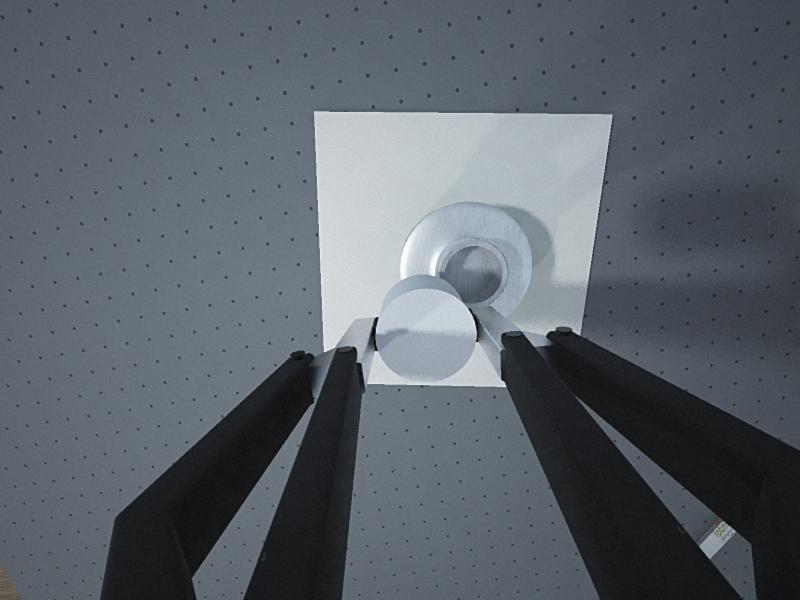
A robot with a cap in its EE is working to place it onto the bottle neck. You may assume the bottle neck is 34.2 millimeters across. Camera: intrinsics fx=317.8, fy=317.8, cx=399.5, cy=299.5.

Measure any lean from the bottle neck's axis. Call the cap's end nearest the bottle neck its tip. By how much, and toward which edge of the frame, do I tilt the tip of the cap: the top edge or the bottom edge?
3° toward the bottom edge
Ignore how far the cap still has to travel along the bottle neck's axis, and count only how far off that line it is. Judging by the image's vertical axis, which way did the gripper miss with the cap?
Down
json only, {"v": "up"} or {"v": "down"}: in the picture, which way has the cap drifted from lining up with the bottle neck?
{"v": "down"}
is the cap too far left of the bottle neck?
yes
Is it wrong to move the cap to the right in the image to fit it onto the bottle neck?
No
